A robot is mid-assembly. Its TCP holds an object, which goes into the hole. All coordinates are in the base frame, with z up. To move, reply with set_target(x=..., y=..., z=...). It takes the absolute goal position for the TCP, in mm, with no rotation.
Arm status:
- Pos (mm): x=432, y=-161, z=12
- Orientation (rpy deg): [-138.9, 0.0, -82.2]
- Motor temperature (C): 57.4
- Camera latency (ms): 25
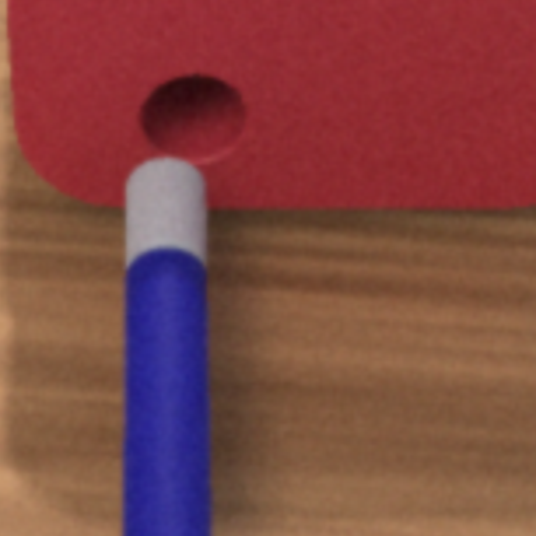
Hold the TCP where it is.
set_target(x=432, y=-161, z=12)
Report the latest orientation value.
[-138.9, 0.0, -82.2]
